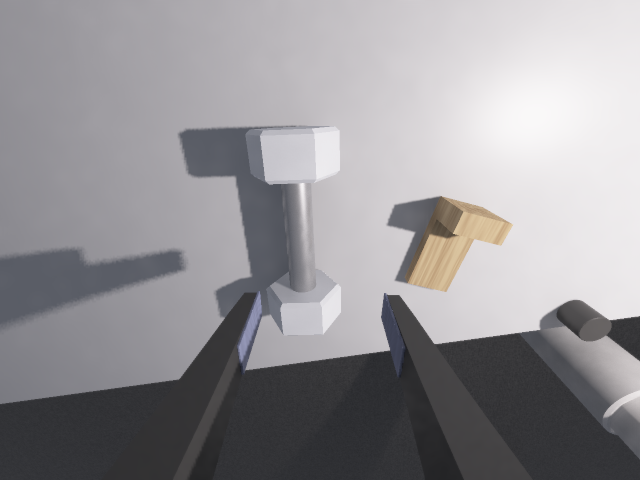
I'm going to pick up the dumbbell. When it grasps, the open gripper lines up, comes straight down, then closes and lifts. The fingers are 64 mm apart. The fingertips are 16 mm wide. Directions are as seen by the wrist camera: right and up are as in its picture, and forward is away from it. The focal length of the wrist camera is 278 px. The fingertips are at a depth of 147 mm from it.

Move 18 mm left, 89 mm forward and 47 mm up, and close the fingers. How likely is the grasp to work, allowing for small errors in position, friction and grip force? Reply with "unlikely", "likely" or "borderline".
borderline

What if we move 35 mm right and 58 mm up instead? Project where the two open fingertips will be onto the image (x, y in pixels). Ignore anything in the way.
[328, 194] and [449, 196]

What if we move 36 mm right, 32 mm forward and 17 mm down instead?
[327, 318] and [426, 320]

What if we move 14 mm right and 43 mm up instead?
[287, 221] and [408, 223]

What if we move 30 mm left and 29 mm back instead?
[175, 319] and [326, 321]
